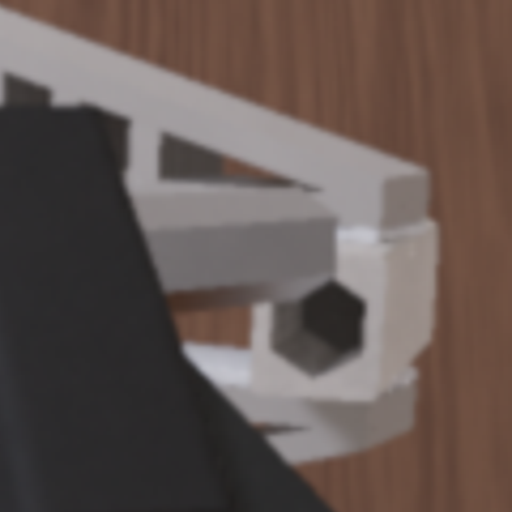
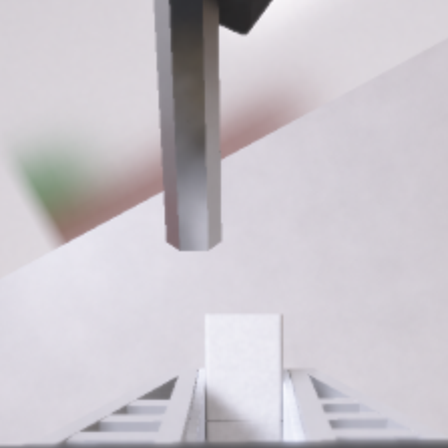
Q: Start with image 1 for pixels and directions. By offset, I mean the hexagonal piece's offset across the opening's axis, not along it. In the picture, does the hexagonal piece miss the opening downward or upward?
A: It misses upward in the picture.
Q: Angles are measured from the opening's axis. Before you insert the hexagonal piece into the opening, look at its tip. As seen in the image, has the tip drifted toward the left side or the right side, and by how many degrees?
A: The right side, 28.0 degrees
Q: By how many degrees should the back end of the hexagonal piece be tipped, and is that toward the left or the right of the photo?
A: 28.0°, toward the right.
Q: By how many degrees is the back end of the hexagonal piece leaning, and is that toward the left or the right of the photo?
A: 28.0°, toward the left.
